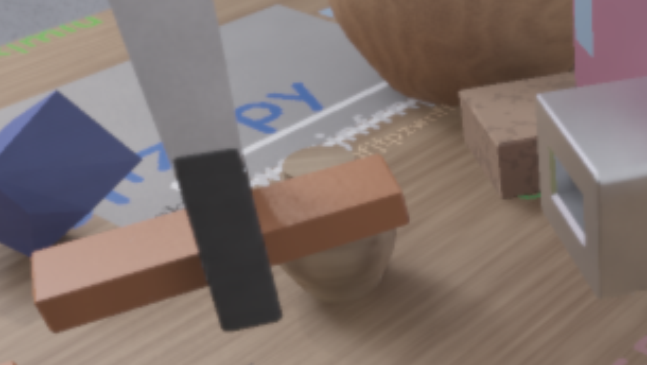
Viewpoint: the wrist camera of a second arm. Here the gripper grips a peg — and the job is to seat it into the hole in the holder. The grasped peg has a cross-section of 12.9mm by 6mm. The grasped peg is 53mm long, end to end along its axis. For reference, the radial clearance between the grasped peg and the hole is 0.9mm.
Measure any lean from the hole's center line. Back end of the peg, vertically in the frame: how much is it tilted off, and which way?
6°, down
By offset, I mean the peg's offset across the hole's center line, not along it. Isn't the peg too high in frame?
Yes
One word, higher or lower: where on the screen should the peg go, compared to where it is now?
lower
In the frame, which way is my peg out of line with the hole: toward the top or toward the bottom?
top
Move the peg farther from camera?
No
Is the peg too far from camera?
Yes
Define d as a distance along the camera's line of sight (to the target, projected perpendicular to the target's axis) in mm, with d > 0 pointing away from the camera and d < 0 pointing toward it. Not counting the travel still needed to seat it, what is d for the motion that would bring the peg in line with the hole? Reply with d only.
-11
